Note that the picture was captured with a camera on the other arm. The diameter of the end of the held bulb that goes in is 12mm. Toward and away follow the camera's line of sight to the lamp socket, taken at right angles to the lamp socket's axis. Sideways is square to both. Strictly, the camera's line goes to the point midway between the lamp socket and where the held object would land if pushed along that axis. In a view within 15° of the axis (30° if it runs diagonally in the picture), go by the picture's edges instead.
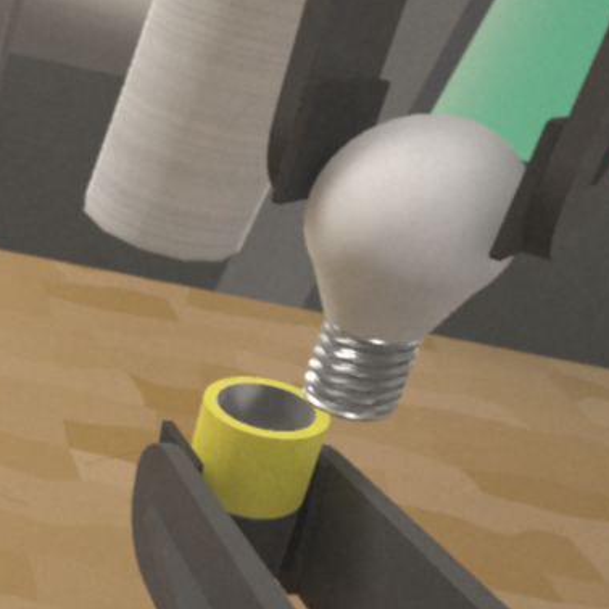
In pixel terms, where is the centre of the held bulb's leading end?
(347, 400)

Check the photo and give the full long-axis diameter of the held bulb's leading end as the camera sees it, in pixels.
94 px

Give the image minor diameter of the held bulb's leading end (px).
39 px

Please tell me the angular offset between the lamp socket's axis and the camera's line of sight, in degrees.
61.4 deg

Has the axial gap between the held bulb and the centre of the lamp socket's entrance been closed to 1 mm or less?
yes

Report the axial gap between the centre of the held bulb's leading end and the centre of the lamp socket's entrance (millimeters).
0.2 mm

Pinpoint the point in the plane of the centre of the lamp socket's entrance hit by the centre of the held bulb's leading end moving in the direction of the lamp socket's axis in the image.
(347, 401)

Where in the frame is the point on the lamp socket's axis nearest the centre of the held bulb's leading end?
(265, 405)

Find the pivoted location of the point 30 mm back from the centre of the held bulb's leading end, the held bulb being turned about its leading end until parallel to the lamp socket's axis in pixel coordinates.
(422, 184)

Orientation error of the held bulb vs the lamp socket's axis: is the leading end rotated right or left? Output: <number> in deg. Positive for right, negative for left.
0.0

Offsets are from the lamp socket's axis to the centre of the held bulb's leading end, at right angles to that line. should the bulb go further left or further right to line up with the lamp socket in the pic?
further left

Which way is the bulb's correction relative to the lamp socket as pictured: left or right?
Left

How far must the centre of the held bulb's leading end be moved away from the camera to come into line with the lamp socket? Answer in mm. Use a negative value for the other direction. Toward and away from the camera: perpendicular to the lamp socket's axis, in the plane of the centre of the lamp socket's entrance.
-7.0
